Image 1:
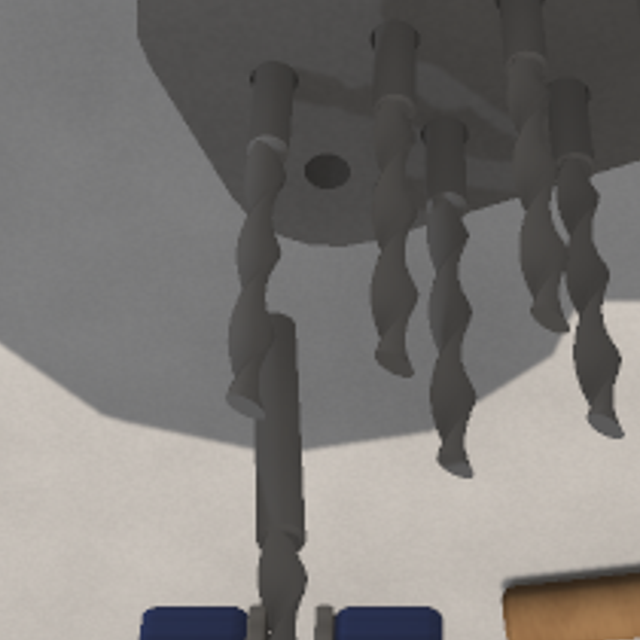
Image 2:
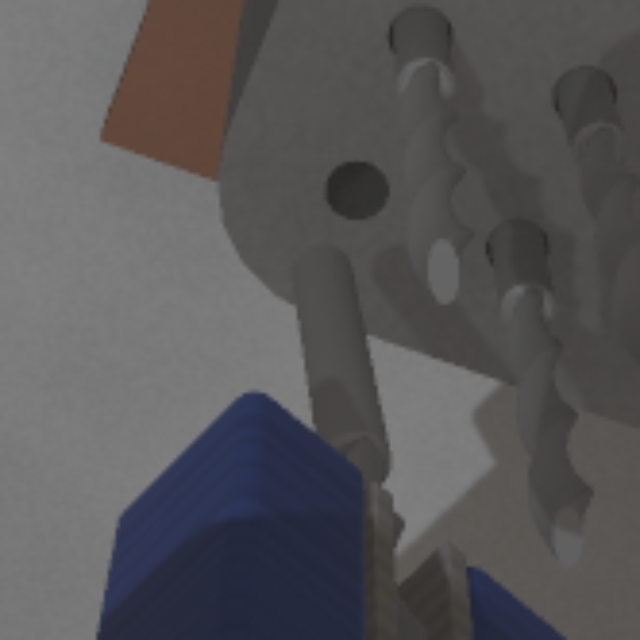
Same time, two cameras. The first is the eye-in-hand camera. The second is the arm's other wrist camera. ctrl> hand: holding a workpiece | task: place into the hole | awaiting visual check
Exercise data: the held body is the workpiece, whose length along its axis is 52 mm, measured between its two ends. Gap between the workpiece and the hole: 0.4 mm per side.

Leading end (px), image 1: (274, 325)
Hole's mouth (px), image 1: (327, 171)
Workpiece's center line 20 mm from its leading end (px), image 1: (280, 507)
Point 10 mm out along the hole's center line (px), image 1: (323, 244)
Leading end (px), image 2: (321, 269)
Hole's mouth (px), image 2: (357, 190)
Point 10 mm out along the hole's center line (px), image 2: (357, 247)
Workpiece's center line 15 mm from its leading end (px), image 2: (342, 387)
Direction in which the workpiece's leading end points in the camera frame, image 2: [-0.09, -0.35, 0.93]
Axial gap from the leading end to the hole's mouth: 21 mm
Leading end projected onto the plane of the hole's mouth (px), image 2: (324, 146)
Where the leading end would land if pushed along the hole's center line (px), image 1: (286, 164)
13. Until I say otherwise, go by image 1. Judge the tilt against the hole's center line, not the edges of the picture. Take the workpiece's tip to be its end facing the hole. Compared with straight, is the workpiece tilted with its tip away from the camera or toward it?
It's tilted with its tip away from the camera.
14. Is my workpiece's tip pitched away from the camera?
Yes.
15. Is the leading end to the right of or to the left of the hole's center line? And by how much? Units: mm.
4 mm left
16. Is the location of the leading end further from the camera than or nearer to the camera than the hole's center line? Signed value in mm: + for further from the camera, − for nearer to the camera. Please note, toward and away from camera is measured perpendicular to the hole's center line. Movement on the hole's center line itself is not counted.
-1
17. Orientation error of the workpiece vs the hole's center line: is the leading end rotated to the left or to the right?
Left
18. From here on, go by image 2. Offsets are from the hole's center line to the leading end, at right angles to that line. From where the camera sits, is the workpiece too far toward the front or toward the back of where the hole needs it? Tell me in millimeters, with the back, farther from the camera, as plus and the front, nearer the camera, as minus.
-3 mm
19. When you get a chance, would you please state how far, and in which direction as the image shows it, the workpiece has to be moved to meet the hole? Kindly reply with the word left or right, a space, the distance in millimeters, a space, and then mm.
right 2 mm
